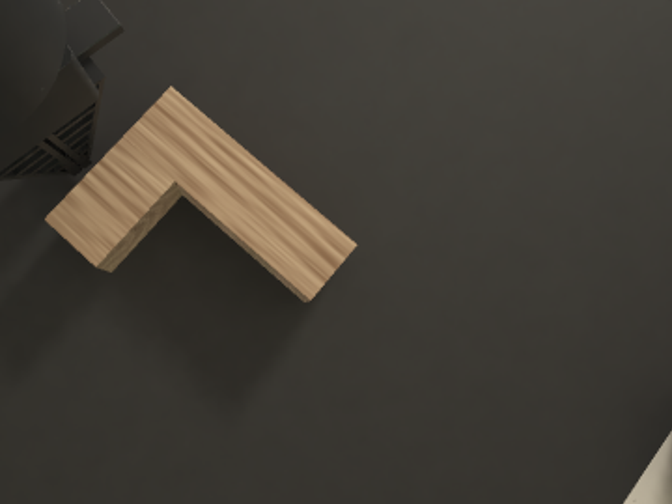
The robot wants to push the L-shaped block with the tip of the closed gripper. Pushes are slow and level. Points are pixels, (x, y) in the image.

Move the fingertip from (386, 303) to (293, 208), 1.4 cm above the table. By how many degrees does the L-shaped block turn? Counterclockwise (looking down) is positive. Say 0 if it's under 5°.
11
